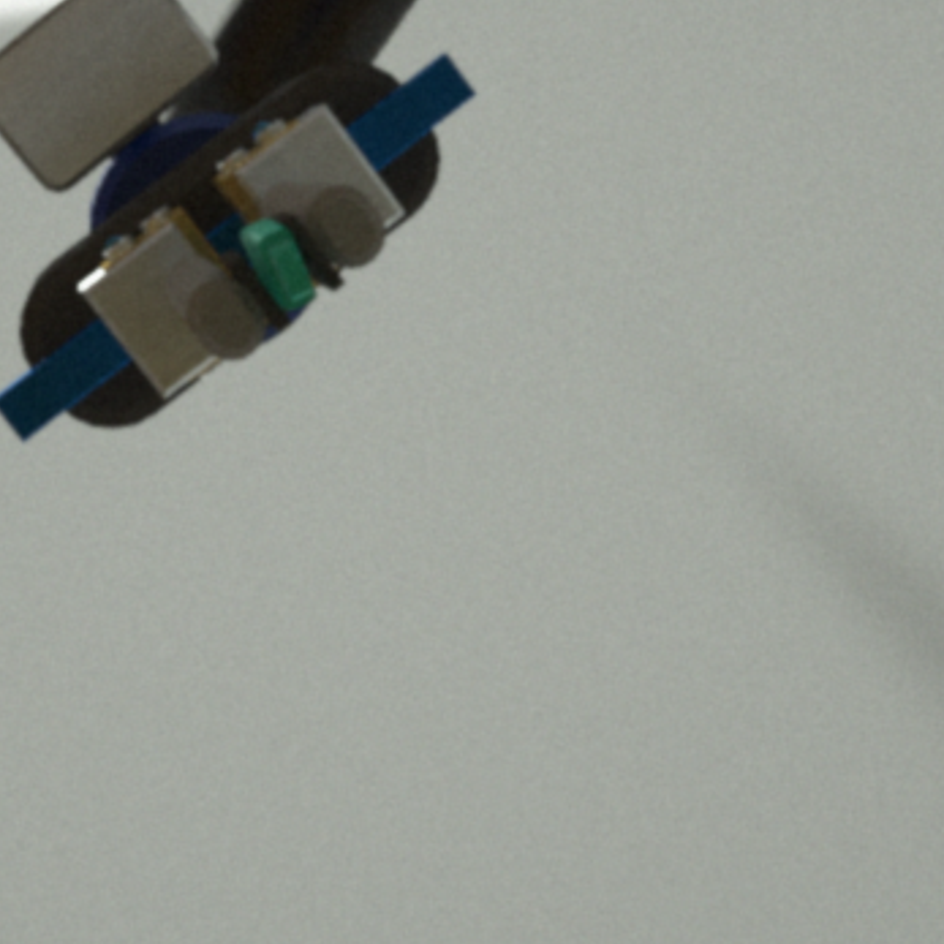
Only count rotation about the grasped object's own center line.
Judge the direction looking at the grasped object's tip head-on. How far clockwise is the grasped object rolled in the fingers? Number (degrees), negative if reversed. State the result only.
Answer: 14
